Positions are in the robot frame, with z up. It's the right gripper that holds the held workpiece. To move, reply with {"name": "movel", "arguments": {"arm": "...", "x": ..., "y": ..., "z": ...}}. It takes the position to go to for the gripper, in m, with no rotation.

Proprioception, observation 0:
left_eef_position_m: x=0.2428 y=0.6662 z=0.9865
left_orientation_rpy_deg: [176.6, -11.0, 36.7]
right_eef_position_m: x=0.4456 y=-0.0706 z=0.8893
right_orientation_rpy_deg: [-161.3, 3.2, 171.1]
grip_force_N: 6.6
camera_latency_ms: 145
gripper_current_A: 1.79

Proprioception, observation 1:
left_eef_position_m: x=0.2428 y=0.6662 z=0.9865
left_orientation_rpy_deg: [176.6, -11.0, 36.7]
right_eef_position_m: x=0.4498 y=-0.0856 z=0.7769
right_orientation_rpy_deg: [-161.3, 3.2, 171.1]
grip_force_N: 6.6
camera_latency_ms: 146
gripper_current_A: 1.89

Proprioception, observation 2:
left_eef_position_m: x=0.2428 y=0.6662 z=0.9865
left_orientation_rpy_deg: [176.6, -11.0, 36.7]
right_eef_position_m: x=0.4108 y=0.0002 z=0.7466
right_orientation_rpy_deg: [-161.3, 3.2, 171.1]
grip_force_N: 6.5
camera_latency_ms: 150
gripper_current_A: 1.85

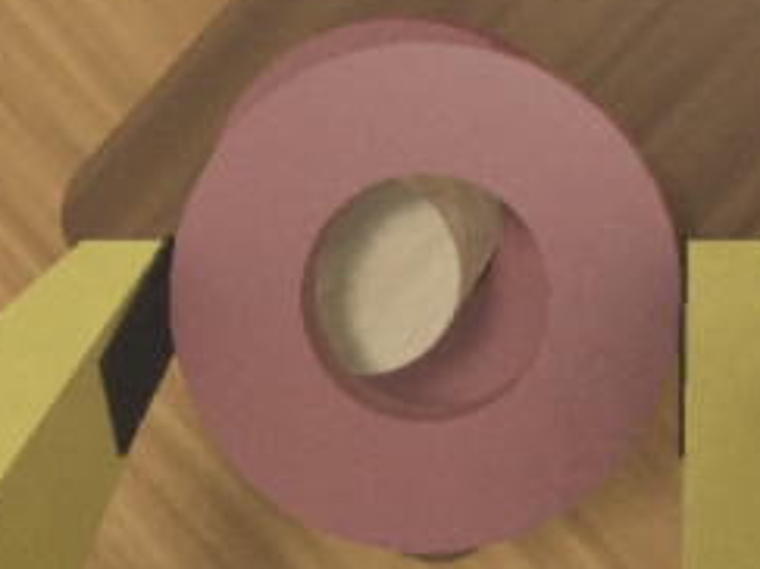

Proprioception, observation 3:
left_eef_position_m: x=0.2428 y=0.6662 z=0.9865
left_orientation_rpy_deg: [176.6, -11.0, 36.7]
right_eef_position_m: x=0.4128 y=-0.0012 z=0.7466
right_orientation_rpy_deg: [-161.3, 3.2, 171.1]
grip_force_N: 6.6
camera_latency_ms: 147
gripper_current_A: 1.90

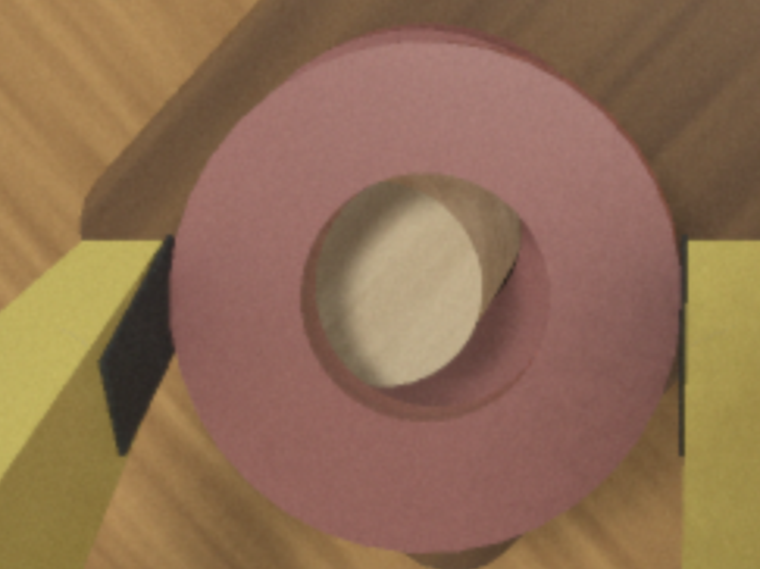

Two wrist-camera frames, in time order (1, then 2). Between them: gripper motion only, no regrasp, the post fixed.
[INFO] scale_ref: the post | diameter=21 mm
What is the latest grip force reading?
6.6 N
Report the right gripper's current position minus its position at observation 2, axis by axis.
x=0.0020 y=-0.0014 z=0.0000
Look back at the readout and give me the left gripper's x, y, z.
x=0.2428 y=0.6662 z=0.9865
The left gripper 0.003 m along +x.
{"name": "movel", "arguments": {"arm": "left", "x": 0.2458, "y": 0.6662, "z": 0.9865}}
